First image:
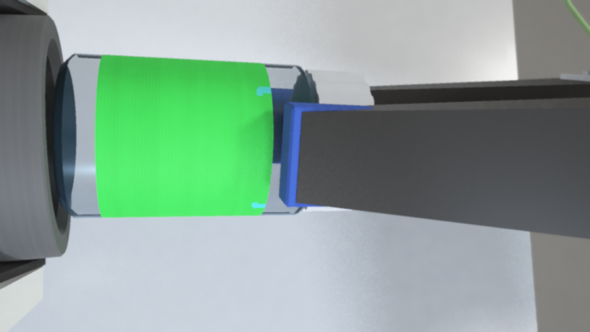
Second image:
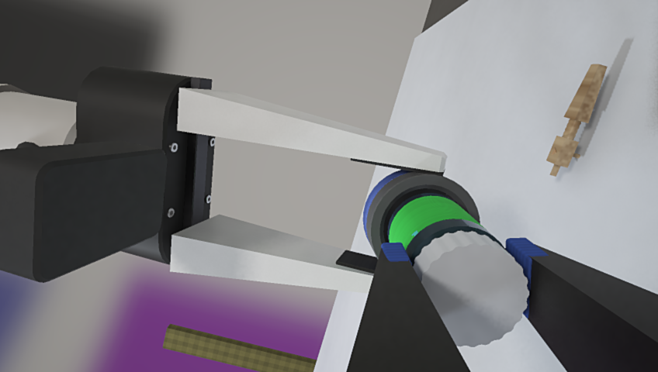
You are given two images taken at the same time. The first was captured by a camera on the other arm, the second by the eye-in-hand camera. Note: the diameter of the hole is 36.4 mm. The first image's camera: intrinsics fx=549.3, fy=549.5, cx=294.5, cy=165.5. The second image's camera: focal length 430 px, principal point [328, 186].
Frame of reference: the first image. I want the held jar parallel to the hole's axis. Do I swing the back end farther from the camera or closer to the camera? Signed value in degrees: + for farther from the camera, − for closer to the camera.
+3

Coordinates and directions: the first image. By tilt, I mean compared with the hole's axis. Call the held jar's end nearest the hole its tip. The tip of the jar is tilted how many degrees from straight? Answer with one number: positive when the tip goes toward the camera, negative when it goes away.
-3°

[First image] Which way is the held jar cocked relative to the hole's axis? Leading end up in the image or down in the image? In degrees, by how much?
Up, 3°

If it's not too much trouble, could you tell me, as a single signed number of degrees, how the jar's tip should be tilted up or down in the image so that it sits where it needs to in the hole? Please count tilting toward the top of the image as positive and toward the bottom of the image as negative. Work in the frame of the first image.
-3°

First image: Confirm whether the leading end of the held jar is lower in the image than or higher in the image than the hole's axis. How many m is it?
0.000 m
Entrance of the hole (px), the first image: [59, 137]
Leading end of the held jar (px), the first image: [65, 136]
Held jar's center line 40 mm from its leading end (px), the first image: [255, 139]
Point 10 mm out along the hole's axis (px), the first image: [110, 136]
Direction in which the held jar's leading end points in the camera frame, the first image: [-0.97, -0.01, -0.24]
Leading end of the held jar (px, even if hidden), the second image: [426, 230]
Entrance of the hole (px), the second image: [425, 230]
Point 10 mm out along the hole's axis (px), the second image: [432, 236]
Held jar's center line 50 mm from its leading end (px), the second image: [459, 278]
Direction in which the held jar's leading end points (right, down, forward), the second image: [0.01, -0.21, 0.98]
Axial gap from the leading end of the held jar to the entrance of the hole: 0.001 m
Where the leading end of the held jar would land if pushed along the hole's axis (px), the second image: [425, 229]
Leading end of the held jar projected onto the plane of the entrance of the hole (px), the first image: [59, 136]
